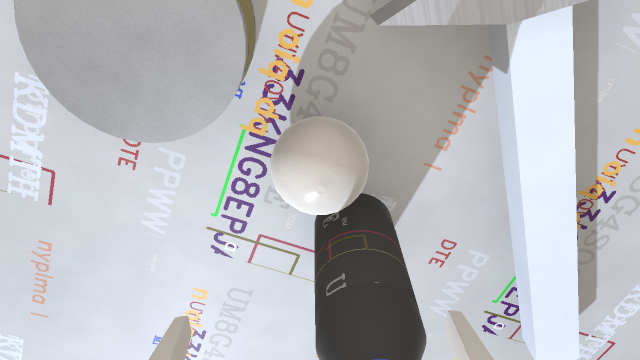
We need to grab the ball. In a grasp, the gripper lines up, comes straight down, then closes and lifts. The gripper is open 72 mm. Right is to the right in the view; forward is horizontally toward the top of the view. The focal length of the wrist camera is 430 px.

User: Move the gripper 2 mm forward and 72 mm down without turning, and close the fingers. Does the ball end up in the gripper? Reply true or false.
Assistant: false

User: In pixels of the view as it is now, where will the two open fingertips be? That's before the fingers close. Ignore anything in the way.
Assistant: (230, 191) and (399, 187)

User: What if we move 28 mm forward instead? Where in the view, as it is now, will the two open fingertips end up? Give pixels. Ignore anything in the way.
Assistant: (174, 243) and (462, 238)

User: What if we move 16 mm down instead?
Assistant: (203, 285) and (433, 280)

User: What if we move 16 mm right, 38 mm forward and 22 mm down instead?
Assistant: (247, 167) and (500, 163)
